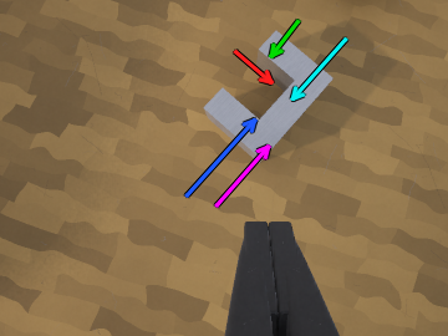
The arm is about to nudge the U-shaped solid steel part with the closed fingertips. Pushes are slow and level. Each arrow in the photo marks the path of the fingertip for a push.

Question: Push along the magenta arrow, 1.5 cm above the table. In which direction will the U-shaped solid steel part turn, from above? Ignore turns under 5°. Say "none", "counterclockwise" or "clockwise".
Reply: counterclockwise
